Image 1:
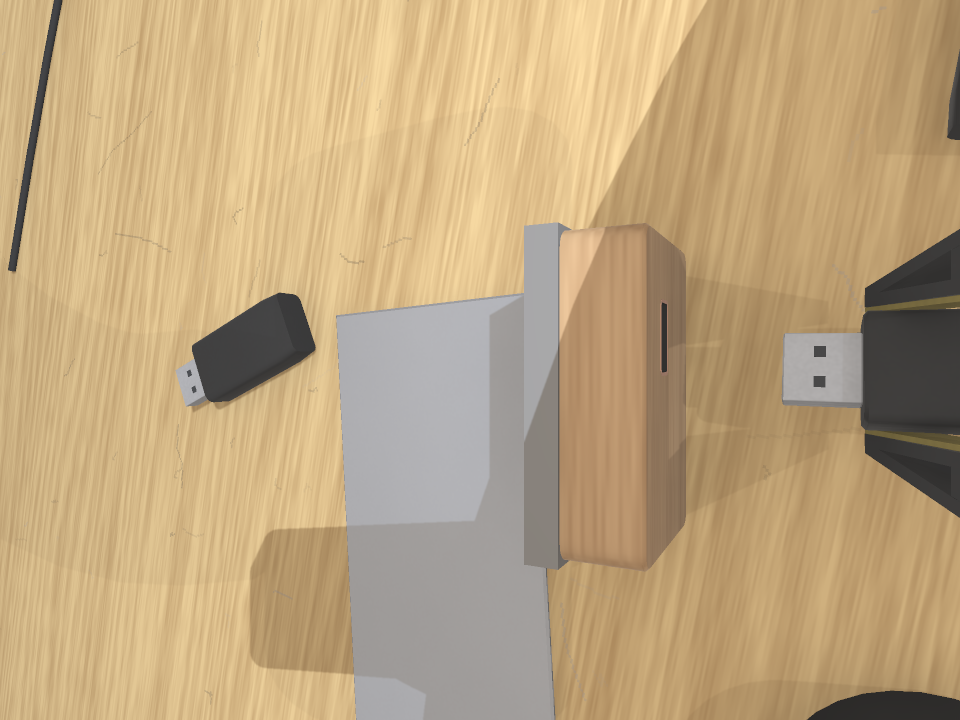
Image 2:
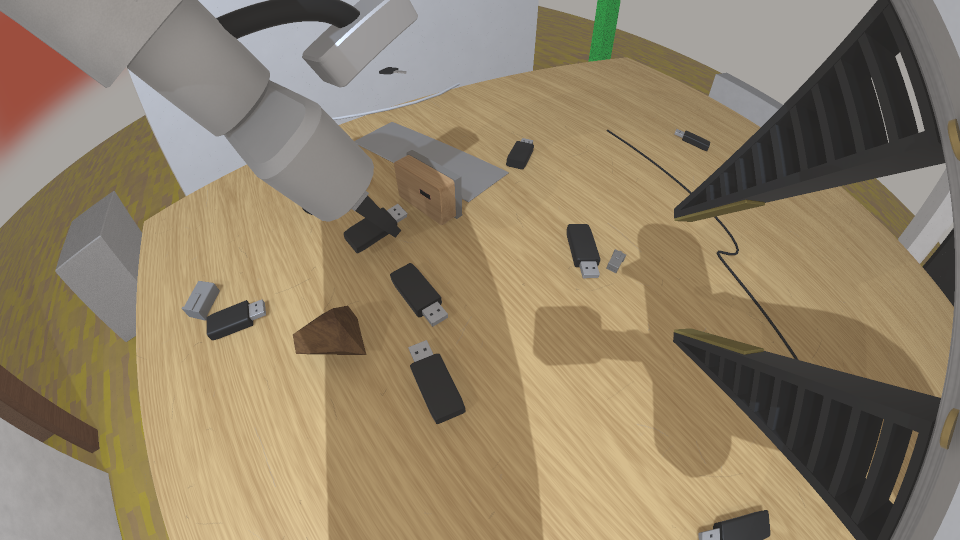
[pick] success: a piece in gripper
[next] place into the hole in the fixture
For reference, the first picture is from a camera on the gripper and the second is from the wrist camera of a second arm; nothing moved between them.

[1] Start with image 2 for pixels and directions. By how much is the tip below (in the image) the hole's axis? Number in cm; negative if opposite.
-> 0.1
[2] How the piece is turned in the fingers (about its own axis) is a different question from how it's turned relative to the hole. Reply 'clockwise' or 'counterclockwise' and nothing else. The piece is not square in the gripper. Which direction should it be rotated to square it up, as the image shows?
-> counterclockwise
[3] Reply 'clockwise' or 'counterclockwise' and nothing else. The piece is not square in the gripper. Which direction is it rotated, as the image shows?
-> clockwise
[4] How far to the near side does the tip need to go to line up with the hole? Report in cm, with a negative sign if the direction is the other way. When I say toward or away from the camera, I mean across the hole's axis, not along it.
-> 0.9
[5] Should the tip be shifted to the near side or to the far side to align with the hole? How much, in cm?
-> 0.9 cm to the near side
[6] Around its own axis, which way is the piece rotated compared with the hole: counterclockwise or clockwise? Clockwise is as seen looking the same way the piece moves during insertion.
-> clockwise
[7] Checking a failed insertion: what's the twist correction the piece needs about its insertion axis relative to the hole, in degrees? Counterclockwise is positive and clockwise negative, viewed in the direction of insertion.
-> 15.9°
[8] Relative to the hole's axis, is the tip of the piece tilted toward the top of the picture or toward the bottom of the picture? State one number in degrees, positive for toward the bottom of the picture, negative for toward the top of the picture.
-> 0.5
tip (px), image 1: (782, 369)
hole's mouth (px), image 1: (664, 337)
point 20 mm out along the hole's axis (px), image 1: (788, 335)
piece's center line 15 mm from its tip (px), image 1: (883, 370)
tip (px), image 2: (402, 210)
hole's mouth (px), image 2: (425, 194)
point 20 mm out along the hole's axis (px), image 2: (404, 206)
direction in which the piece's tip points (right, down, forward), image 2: [0.69, -0.55, 0.47]
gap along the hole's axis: 1.9 cm
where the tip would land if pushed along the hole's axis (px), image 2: (421, 198)
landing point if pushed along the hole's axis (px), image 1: (672, 368)
